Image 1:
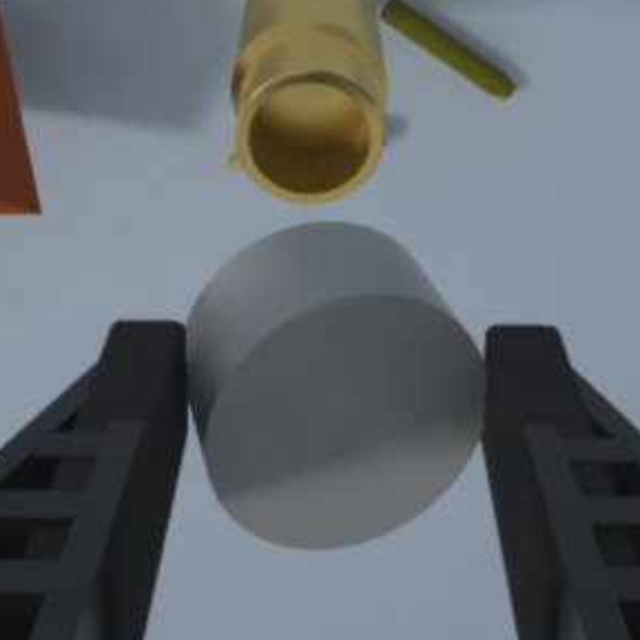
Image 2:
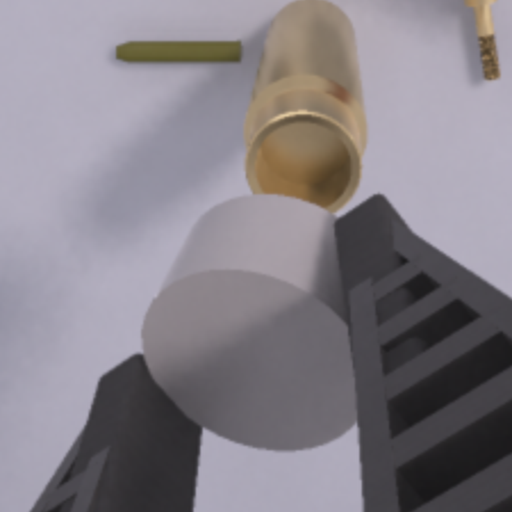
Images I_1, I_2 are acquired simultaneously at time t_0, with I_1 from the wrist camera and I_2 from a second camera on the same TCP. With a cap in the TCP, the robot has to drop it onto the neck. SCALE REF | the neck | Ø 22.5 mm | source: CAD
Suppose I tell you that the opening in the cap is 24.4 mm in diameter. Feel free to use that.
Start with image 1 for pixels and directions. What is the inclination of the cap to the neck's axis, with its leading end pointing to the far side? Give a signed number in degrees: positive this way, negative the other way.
2.2

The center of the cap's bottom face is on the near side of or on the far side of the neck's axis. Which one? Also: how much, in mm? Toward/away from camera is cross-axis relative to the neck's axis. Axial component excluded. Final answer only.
2.8 mm to the far side

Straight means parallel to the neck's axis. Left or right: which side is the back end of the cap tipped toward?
Right

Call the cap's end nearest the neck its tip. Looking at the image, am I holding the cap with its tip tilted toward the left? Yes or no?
Yes

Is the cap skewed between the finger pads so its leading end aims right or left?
Left
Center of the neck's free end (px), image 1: (309, 139)
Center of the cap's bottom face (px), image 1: (310, 338)
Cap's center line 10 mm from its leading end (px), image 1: (336, 392)
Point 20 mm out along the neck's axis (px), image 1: (309, 206)
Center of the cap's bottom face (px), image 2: (282, 281)
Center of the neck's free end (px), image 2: (303, 168)
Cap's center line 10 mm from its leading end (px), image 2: (263, 332)
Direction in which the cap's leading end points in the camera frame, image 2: [0.25, -0.42, 0.87]
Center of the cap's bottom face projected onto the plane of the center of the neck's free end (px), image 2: (293, 157)
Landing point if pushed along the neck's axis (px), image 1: (311, 156)

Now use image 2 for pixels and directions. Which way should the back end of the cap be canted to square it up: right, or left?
It should be canted right.

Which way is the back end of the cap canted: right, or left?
It's canted left.
